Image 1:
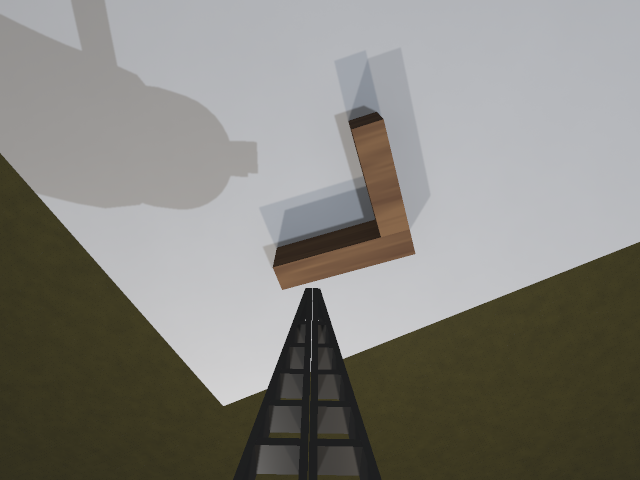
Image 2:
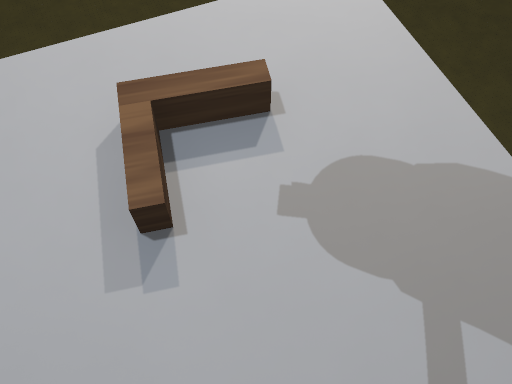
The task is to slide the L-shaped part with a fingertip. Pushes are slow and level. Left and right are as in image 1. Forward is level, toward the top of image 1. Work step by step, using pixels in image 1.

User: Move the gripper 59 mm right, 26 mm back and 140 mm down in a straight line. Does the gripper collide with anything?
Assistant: Path of the gripper's tip: (312, 297) to (393, 220)
Height above the table: 146 mm to 6 mm
After 126 mm, a finger hits the L-shaped part at (380, 223).
Answer: Yes.
